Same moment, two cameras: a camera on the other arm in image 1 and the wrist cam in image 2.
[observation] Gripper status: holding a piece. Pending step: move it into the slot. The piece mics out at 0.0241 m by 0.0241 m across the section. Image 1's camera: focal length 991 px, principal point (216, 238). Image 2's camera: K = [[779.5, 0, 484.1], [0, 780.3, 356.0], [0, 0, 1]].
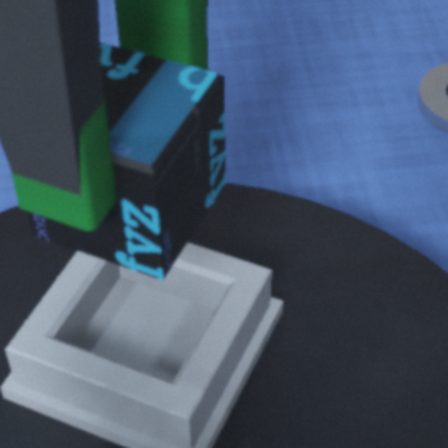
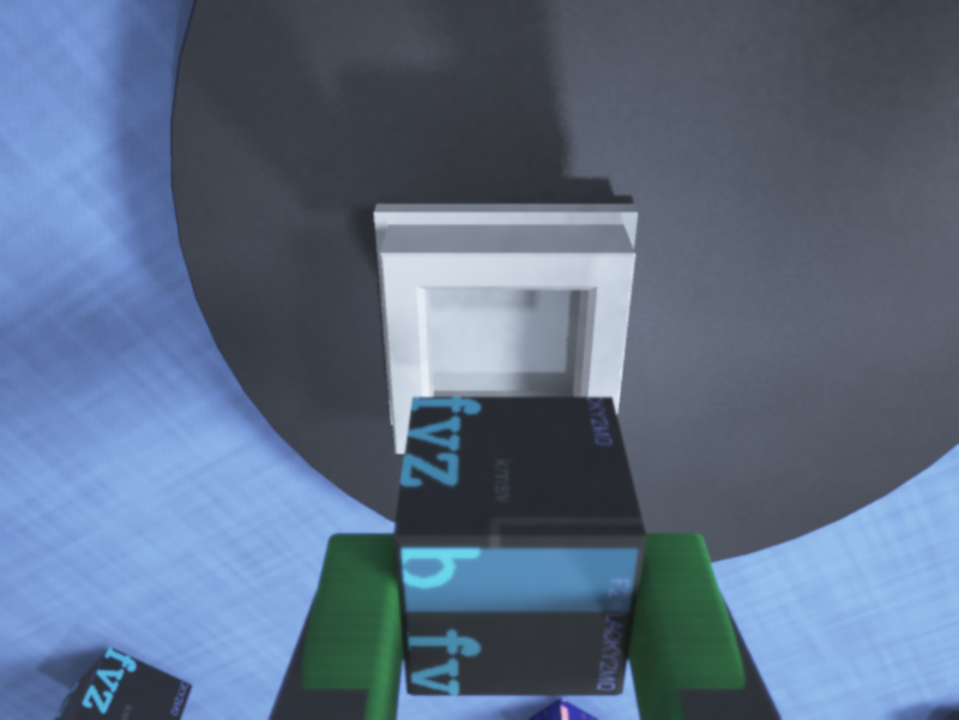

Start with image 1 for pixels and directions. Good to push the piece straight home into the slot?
Yes. It's lined up and straight, so slide it straight in.
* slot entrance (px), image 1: (142, 307)
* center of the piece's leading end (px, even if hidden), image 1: (131, 212)
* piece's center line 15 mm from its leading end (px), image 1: (124, 146)
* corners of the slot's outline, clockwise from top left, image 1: (116, 243), (229, 281), (172, 379), (52, 333)
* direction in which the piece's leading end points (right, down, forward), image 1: [0.02, 0.67, 0.74]
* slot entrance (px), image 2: (505, 362)
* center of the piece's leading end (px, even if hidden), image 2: (510, 469)
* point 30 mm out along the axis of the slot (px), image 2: (511, 491)
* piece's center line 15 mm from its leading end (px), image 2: (514, 555)
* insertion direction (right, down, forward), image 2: [0.00, -0.53, 0.85]
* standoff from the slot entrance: 25.8 mm
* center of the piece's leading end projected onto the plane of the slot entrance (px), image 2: (505, 362)
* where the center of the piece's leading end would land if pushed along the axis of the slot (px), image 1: (142, 307)

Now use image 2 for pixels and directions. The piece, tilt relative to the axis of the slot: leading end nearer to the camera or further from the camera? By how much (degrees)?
0 deg

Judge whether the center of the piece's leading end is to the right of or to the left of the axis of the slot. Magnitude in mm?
0.0 mm
